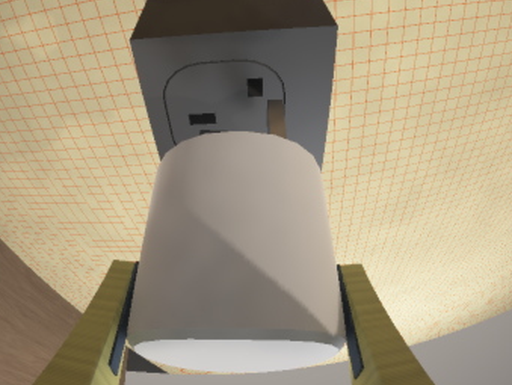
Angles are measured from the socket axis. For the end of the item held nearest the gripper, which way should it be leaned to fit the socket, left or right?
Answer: right
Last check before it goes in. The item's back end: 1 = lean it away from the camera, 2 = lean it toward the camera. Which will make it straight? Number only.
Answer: 2
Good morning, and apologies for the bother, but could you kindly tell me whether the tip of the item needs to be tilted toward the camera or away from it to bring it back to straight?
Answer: Away
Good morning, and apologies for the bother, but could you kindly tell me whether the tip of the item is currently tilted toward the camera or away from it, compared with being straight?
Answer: Toward
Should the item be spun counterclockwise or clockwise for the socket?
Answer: Counterclockwise
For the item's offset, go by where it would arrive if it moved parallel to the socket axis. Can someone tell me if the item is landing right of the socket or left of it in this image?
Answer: It's landing right of it.
